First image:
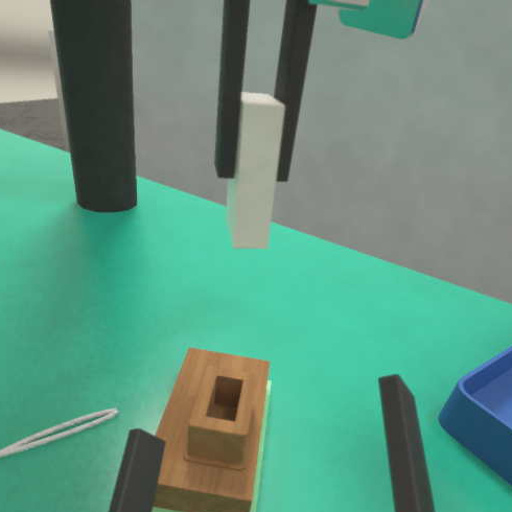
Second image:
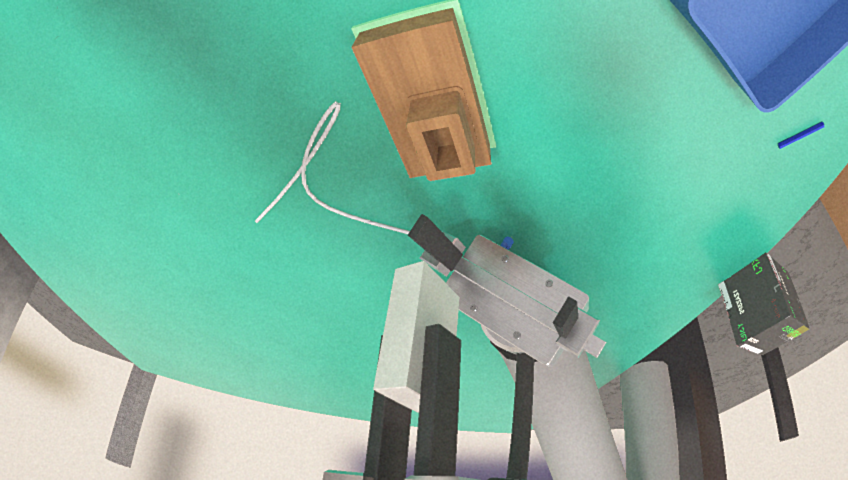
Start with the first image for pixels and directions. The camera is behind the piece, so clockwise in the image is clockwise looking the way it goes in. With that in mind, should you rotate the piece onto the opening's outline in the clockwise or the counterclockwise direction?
Rotate it in the clockwise direction.

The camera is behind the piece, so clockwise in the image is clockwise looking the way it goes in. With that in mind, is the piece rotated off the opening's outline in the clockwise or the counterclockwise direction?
It's rotated off in the counterclockwise direction.

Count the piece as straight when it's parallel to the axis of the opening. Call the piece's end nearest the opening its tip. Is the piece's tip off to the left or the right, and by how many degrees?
The right, 2°

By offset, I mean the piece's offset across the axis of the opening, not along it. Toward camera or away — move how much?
4.6 mm toward the camera.

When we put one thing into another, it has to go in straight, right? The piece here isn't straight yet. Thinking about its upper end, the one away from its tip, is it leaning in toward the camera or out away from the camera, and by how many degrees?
Out away from the camera, 2 degrees.

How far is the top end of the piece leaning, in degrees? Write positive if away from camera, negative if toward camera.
+2°
